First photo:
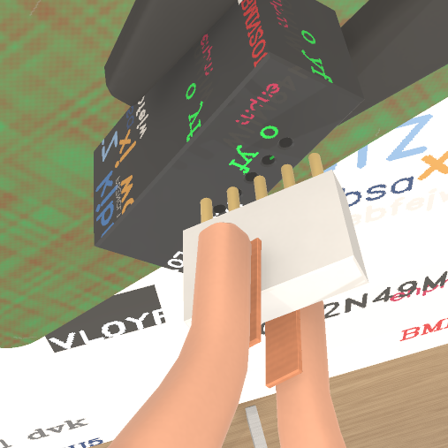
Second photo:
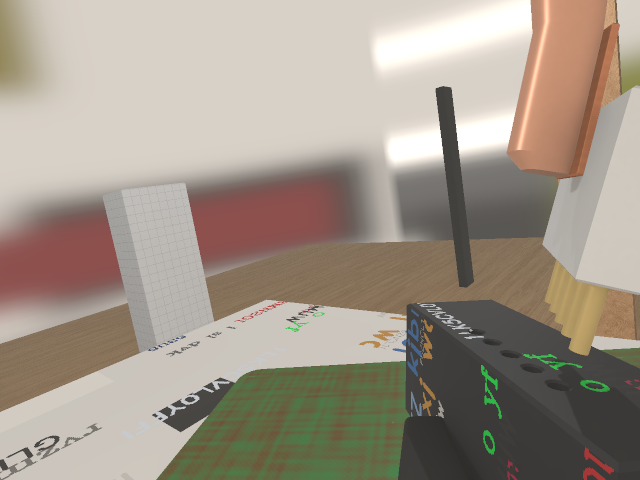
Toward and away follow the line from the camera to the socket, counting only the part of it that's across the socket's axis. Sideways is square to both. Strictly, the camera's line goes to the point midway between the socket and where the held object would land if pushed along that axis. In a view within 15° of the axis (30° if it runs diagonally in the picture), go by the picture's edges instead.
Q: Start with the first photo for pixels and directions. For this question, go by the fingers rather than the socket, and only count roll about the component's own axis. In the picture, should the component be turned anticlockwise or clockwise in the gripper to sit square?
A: anticlockwise
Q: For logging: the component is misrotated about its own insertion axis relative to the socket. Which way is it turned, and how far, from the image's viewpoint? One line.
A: clockwise 29 degrees
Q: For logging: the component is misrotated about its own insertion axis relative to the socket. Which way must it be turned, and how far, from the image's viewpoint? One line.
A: counterclockwise 29 degrees
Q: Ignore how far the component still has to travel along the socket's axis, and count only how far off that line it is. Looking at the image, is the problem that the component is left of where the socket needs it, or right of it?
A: It's right of it.
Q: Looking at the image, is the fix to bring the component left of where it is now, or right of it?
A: The fix is to bring it left.
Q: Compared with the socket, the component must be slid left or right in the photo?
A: Left
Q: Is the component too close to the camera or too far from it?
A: Too close
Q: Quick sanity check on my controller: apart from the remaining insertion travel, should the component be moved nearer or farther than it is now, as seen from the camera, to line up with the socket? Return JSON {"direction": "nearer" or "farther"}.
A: {"direction": "farther"}
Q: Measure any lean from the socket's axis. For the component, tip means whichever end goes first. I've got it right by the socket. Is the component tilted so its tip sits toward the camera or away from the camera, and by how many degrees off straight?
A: Tip away from the camera, 11°
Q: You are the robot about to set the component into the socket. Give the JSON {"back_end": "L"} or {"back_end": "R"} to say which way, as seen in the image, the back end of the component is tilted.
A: {"back_end": "L"}
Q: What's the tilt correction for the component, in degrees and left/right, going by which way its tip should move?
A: 2° left
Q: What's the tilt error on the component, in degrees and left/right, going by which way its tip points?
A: 2° right
